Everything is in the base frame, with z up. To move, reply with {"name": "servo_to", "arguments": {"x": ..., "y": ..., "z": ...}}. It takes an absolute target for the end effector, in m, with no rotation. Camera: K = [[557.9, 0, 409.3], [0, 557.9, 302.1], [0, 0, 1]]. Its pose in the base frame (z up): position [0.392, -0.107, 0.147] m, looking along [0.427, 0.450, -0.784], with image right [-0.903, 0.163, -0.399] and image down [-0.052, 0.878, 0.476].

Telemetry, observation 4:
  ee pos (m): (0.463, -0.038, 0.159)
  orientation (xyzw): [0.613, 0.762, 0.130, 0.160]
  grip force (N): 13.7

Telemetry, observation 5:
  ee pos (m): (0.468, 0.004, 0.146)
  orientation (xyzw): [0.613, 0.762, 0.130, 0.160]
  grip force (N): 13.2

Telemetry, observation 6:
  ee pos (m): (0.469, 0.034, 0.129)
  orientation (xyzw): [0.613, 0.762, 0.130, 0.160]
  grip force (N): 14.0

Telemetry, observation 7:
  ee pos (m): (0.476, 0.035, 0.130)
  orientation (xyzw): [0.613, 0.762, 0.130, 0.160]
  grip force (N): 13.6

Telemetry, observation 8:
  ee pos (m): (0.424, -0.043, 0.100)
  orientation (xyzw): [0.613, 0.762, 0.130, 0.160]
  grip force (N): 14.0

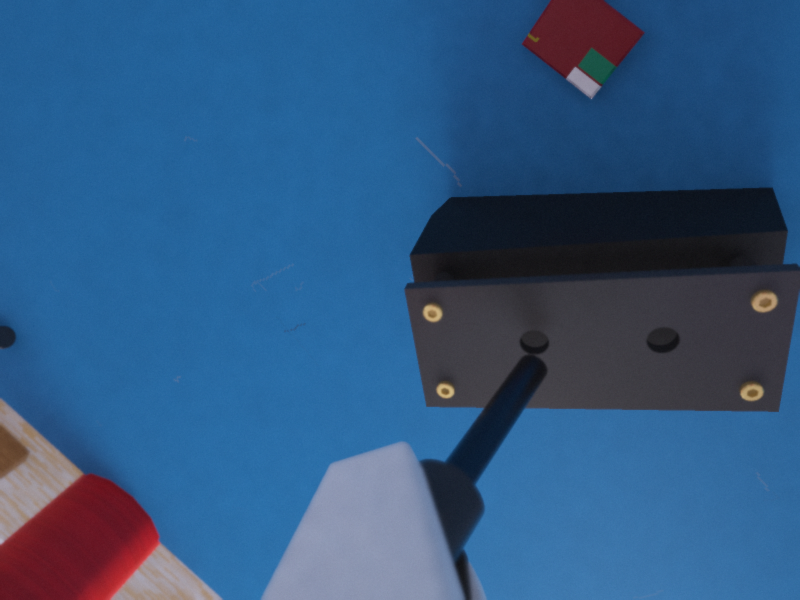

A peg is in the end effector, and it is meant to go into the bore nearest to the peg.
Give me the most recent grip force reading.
14.0 N
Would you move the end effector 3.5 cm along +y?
{"name": "servo_to", "arguments": {"x": 0.424, "y": -0.008, "z": 0.100}}
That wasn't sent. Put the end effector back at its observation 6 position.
{"name": "servo_to", "arguments": {"x": 0.469, "y": 0.034, "z": 0.129}}
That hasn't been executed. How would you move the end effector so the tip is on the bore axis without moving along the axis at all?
{"name": "servo_to", "arguments": {"x": 0.424, "y": -0.043, "z": 0.100}}
